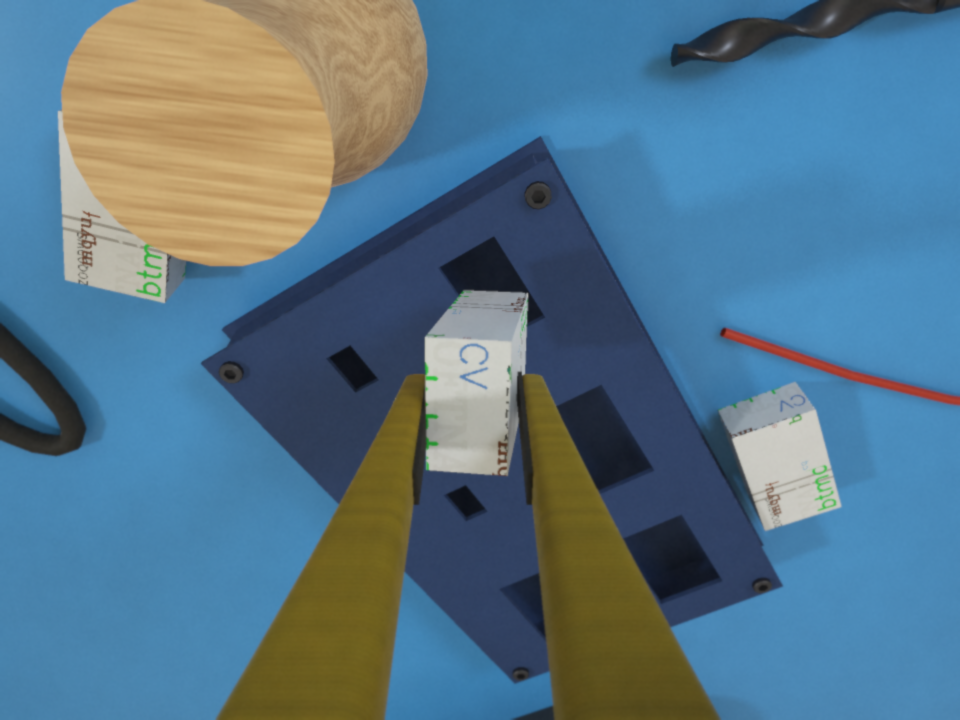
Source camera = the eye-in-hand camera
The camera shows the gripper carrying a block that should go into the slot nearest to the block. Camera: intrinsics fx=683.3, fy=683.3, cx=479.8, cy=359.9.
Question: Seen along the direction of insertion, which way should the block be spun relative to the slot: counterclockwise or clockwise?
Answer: It should be spun counterclockwise.
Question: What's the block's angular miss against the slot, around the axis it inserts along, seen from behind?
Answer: 31.2 degrees clockwise
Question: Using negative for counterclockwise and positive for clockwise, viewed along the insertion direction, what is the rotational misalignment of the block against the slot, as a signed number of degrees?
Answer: +31.2°
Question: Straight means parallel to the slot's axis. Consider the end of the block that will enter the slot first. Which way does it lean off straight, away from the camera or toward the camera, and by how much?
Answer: Away from the camera, 16.2°
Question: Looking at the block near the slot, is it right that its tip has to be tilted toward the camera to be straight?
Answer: Yes
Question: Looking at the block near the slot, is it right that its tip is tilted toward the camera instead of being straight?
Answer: No
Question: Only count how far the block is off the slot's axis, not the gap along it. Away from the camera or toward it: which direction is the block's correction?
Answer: Toward the camera.
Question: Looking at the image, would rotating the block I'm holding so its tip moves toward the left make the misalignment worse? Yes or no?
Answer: No
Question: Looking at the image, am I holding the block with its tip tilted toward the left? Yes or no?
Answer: No
